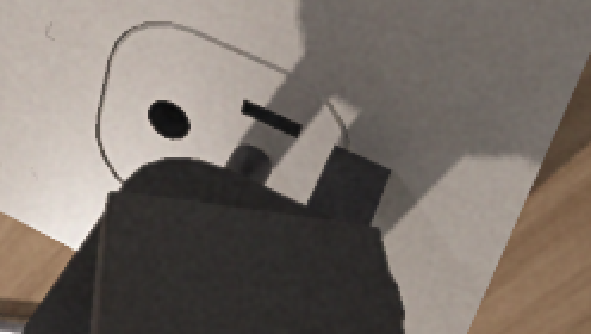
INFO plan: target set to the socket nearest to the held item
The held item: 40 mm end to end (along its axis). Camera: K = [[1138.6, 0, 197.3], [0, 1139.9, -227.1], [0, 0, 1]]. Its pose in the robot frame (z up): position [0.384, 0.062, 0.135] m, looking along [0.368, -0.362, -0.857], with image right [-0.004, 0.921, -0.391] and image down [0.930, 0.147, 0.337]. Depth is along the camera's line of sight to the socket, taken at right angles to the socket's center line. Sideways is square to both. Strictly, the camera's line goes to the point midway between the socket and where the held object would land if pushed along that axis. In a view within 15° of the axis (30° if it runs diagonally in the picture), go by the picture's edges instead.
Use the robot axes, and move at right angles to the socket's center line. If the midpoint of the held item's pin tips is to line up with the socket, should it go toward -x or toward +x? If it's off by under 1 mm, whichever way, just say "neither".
-x
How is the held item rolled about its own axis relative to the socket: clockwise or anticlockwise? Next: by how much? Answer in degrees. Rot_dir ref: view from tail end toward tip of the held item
0°
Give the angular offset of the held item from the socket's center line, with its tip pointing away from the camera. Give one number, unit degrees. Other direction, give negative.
0
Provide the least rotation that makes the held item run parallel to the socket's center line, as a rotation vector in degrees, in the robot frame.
[0, 0, 0]
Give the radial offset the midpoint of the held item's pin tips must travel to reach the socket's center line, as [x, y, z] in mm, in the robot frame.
[-2.0, -10.2, 0.0]
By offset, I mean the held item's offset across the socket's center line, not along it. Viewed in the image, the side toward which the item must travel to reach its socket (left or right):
Left
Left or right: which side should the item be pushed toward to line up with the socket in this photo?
left
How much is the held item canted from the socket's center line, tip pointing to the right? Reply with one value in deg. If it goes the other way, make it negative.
0
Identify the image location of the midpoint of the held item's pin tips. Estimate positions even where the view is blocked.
[302, 183]
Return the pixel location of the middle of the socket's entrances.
[216, 142]
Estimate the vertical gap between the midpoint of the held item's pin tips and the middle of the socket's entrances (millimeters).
0.2
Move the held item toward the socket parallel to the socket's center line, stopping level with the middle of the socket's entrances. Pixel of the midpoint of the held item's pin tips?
[303, 182]
